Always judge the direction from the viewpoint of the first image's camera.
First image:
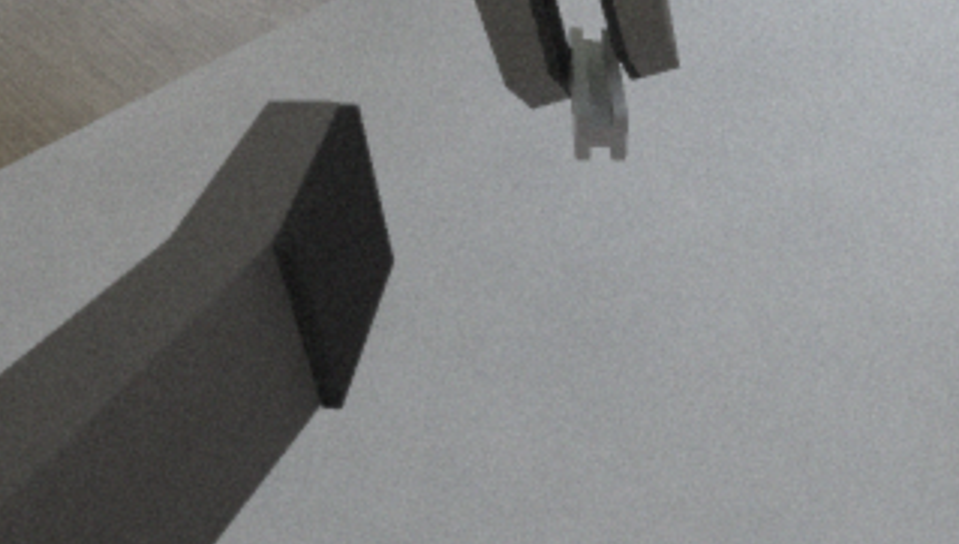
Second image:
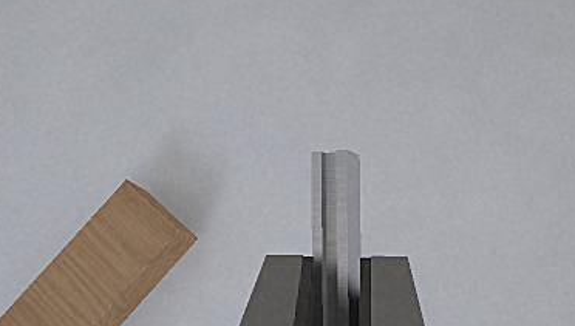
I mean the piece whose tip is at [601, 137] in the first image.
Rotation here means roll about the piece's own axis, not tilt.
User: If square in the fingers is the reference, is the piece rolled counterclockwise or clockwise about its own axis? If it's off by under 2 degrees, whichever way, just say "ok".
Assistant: Clockwise
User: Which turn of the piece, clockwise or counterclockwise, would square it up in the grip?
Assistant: Counterclockwise
